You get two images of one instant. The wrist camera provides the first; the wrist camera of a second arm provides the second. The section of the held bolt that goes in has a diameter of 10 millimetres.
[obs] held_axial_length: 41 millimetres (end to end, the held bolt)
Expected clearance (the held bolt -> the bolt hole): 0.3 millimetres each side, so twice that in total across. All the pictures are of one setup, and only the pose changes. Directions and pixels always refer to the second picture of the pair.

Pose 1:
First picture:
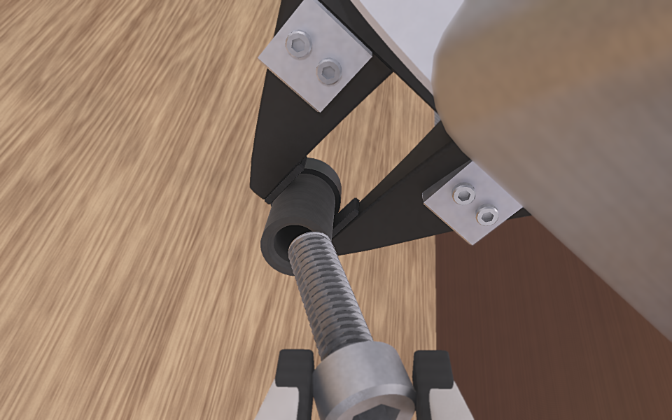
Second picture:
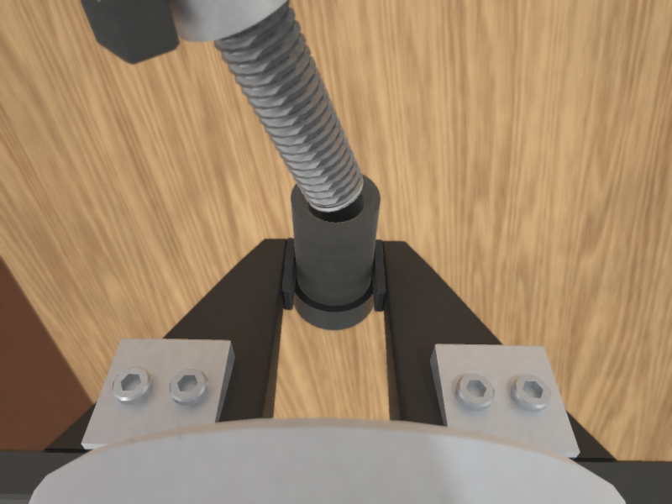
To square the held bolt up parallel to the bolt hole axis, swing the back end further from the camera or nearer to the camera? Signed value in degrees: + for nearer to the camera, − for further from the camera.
-6
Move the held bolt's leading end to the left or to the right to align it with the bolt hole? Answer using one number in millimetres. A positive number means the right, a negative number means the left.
0
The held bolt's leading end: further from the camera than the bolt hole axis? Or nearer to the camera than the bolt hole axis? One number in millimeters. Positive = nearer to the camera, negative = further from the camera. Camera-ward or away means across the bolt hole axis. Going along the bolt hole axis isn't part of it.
6
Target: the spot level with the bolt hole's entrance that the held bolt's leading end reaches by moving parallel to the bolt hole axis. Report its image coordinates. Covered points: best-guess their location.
(334, 220)

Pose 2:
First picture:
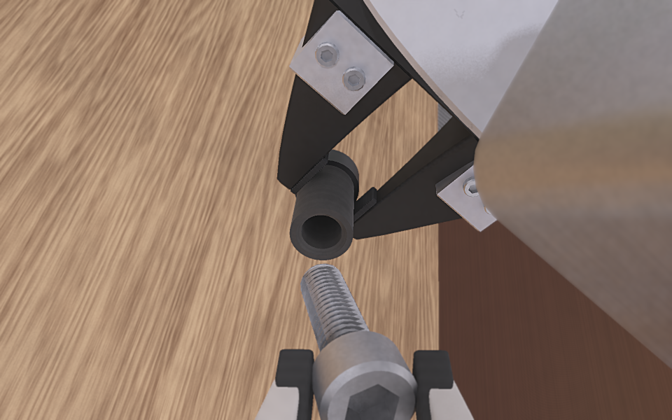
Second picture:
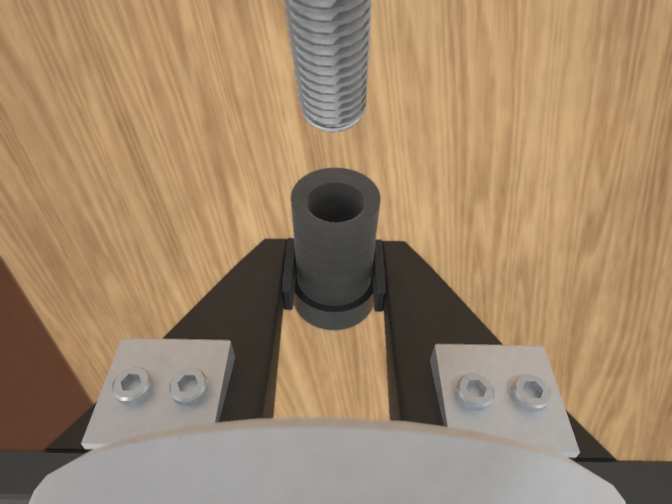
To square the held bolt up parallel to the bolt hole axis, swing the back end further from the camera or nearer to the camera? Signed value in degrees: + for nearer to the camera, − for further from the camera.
-19
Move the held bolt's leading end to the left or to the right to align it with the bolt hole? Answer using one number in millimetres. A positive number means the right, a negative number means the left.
1
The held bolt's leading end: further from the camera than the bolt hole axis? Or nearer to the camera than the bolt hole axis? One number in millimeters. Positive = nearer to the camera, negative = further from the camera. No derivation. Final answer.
1
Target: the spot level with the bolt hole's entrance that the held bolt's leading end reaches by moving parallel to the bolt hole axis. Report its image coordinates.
(332, 201)
